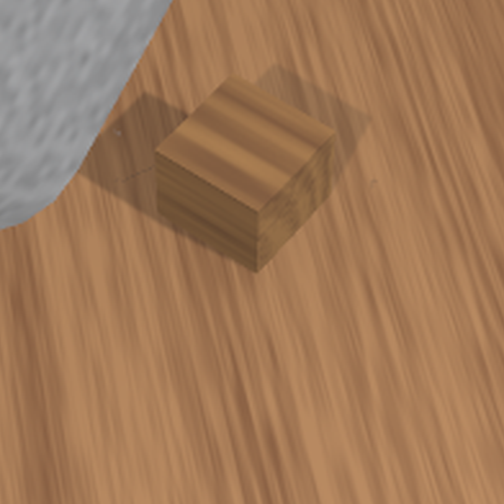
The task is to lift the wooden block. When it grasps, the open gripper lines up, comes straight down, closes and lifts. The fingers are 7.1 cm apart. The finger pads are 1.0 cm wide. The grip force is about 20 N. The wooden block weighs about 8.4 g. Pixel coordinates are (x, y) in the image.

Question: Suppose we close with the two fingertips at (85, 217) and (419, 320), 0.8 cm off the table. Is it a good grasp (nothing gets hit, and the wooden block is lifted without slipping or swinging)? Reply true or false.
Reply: false
